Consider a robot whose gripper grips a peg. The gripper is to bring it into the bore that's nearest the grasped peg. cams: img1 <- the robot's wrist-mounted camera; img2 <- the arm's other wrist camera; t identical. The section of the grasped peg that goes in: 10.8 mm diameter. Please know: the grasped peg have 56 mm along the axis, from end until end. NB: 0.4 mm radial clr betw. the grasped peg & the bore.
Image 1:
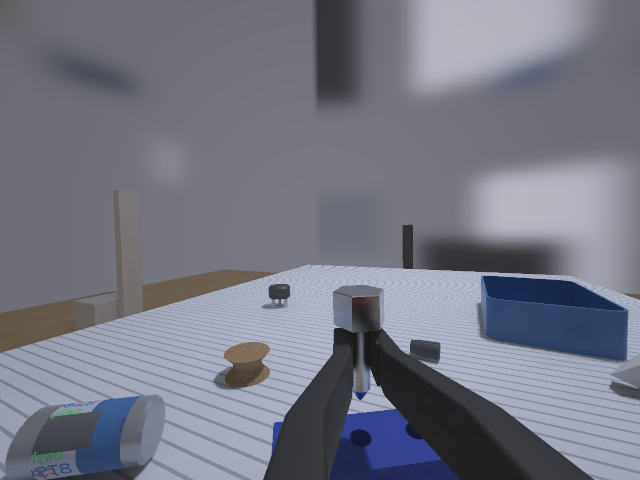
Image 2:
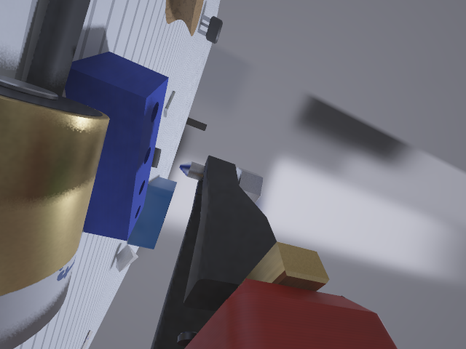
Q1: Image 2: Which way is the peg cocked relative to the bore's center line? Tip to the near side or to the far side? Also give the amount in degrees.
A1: Far side, 0.1 degrees

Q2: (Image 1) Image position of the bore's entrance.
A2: (360, 437)

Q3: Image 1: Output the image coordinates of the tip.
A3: (360, 398)

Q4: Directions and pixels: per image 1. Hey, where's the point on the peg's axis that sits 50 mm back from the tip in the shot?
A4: (358, 302)

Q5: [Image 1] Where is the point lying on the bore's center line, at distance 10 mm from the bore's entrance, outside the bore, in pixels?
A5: (360, 418)

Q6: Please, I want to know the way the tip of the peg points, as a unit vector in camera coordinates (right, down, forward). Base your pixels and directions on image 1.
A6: [0.02, 1.00, 0.04]

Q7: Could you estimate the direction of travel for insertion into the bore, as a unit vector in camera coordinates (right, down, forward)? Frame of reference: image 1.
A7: [0.02, 1.00, 0.04]

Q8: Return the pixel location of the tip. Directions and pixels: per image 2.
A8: (179, 165)

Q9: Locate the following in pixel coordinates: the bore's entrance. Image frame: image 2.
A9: (147, 155)

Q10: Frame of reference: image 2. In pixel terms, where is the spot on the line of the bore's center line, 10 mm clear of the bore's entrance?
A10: (163, 160)

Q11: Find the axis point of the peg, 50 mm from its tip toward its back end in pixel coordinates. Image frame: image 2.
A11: (247, 187)

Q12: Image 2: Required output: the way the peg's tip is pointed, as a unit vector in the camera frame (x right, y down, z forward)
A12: [-0.92, -0.31, -0.25]

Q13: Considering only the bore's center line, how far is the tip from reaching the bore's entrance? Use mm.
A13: 20.8 mm

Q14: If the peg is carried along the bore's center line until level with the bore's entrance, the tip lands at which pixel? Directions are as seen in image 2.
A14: (147, 155)

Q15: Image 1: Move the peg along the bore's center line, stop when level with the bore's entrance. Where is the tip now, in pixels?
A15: (360, 437)

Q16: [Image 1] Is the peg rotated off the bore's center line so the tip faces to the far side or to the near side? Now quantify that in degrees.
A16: Far side, 0.1 degrees
